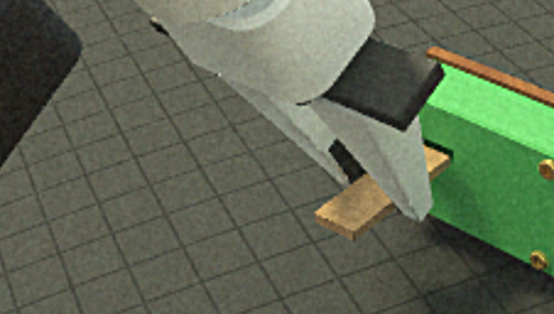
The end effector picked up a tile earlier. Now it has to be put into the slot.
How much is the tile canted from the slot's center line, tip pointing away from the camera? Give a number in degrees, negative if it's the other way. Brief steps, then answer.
If it were straight, the tile would be seen about 50° from end-on
It's seen about 50° from end-on
Its back end leans 50 - 50 = 0°
=> 0
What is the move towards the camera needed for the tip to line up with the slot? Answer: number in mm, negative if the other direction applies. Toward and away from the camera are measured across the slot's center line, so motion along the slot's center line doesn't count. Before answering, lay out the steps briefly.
Tip at (430, 152), slot at (432, 148)
Gap along the axis ≈ 1.7 mm
Pushed straight in, it lands at (433, 150)
Its miss has a component of 0.0 px towards the camera
Scale that way ≈ 1.94 px/mm
Offset = 0.0 / 1.94 = 0.0 mm
=> 0.0
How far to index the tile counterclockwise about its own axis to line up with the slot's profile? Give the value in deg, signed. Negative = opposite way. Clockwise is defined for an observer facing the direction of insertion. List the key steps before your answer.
Across its tip, its midline runs from (412, 144) to (449, 161)
Matched to the slot, that would run from (412, 144) to (449, 161)
So it's rolled about 0°
=> 0
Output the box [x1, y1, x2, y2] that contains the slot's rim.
[411, 132, 454, 165]
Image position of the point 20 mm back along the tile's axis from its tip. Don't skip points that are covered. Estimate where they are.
(392, 181)
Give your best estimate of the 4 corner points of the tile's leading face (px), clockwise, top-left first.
(411, 139), (449, 156), (449, 166), (412, 149)
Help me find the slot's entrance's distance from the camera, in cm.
34.3 cm
